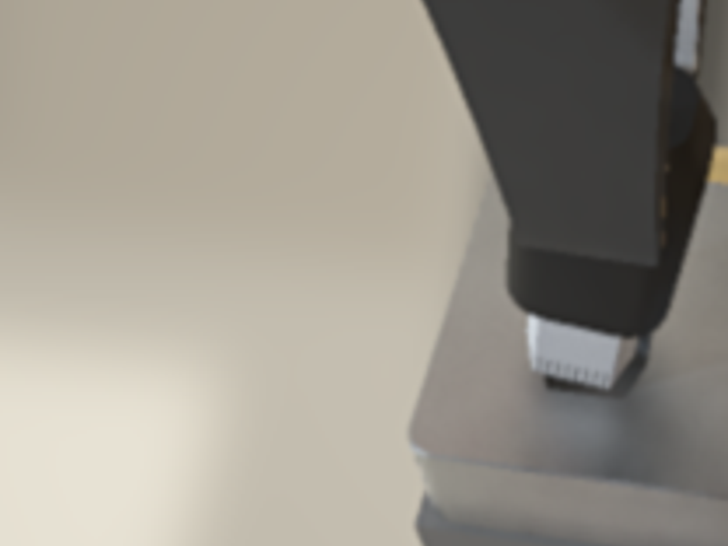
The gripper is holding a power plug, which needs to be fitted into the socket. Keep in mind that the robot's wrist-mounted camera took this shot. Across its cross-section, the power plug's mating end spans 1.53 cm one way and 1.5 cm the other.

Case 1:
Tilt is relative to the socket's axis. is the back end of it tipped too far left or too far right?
right
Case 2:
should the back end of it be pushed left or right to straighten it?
left
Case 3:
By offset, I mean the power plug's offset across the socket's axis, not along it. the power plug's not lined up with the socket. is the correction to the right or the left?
to the right
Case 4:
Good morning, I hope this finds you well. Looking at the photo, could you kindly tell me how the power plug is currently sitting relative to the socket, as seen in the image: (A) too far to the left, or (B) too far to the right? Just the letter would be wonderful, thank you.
A
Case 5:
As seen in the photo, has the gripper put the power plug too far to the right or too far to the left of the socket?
It has put it too far to the left.
